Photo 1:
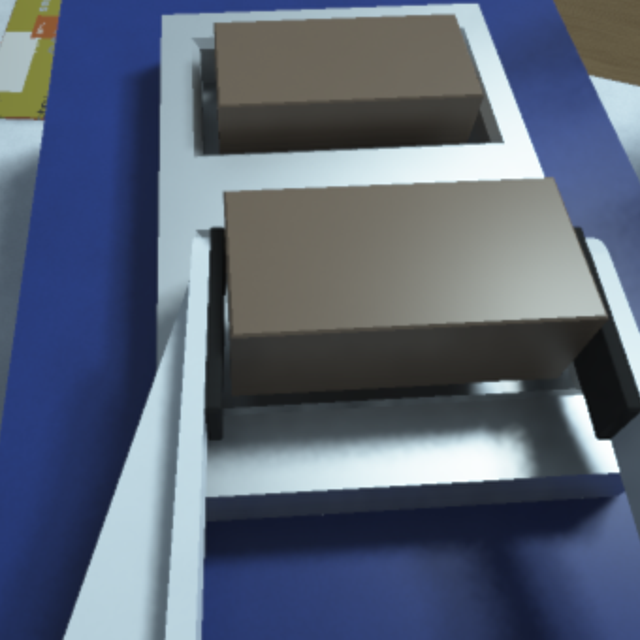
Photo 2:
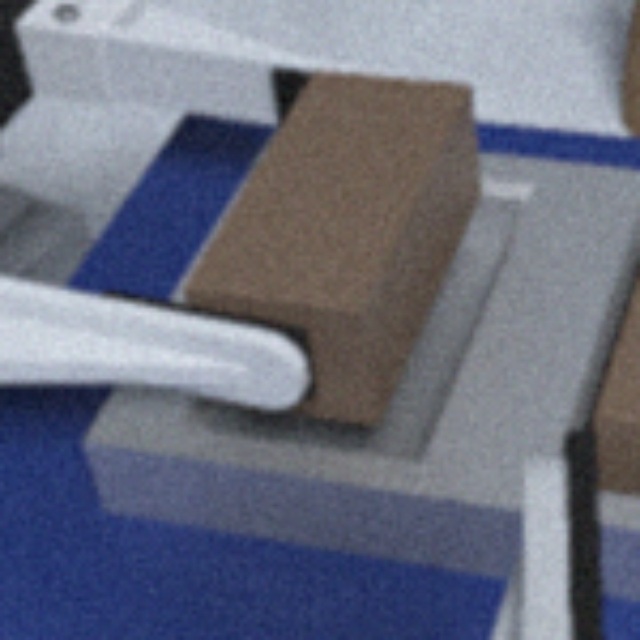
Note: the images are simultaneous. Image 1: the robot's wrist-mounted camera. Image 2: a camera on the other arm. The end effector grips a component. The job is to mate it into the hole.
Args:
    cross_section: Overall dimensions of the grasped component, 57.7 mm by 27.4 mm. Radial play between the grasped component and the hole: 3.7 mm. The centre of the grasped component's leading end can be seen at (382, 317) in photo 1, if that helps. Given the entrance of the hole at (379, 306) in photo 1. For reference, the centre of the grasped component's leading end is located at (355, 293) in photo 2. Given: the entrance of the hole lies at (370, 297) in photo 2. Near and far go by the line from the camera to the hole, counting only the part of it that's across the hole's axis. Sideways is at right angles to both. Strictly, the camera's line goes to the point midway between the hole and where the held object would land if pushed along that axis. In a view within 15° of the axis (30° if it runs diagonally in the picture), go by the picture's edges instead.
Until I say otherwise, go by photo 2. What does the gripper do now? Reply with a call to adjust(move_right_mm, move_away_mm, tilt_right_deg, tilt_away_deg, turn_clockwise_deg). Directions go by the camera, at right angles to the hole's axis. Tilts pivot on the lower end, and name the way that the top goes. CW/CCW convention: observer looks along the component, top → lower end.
adjust(2.4, -1.1, 0, 0, 0)
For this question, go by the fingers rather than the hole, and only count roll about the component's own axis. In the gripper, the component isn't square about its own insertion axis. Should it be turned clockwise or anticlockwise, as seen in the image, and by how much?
clockwise, 3°
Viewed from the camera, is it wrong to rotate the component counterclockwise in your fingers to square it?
Yes
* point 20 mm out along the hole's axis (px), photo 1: (397, 249)
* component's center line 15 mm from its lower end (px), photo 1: (396, 277)
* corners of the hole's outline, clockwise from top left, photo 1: (205, 237), (523, 222), (578, 384), (210, 405)
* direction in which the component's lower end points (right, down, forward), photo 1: [-0.01, 0.60, 0.80]
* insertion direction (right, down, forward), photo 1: [0.00, 0.60, 0.80]
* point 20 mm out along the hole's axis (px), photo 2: (356, 200)
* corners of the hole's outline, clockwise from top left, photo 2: (335, 169), (523, 190), (412, 452), (195, 419)
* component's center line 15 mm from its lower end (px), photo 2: (343, 222)
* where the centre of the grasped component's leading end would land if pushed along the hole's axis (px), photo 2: (355, 295)
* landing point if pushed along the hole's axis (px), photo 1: (382, 318)
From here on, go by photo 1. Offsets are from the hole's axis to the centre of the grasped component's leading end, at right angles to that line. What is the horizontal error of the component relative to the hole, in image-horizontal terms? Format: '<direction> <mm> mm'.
right 1.1 mm
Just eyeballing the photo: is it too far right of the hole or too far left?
It's too far right.
